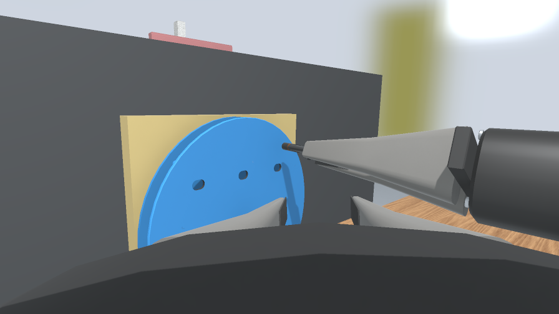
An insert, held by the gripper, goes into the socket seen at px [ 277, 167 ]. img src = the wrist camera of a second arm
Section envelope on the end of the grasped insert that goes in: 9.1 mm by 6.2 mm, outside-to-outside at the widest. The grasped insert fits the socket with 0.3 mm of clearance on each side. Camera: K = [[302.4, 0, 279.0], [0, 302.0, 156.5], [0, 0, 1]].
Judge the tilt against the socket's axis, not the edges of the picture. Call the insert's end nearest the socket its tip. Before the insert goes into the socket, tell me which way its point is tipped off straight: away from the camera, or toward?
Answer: Away

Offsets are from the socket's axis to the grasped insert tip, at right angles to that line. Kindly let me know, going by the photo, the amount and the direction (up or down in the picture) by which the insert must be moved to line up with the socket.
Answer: Down, 18.9 mm
